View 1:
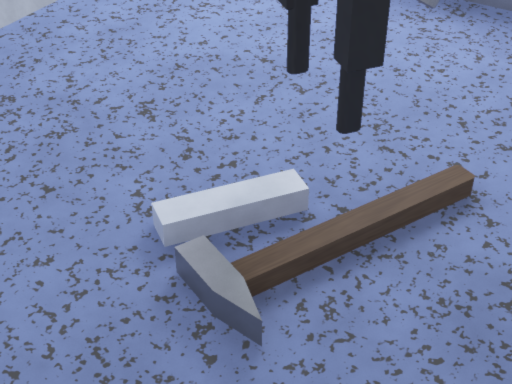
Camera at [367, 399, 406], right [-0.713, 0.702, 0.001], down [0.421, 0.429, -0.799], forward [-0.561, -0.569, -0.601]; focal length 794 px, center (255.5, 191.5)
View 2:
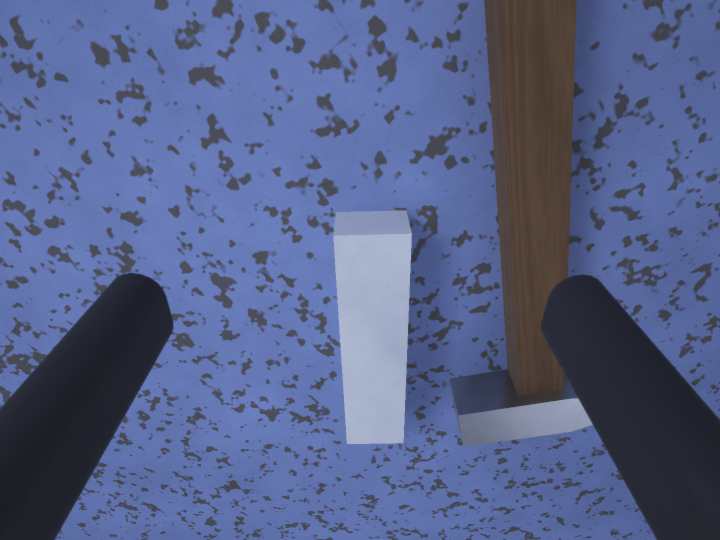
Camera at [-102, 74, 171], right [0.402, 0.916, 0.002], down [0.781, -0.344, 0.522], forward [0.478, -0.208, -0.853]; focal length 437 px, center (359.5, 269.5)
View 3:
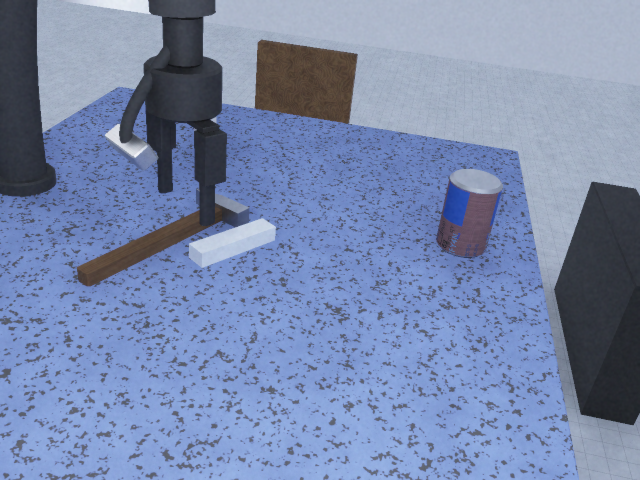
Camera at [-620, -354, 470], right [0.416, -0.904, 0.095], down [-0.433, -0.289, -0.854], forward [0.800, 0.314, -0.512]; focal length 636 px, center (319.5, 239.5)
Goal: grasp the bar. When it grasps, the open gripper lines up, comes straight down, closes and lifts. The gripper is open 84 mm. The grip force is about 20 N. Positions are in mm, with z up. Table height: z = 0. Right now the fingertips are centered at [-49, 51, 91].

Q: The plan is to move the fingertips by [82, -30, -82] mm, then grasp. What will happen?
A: It's held firmly, and lifts cleanly.

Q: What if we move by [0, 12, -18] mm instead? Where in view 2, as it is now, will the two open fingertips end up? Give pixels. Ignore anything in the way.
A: [235, 248] and [562, 249]

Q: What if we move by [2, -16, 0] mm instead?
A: [119, 337] and [476, 338]

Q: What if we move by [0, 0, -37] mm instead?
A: [217, 232] and [498, 233]

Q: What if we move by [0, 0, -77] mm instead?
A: [246, 184] and [469, 185]
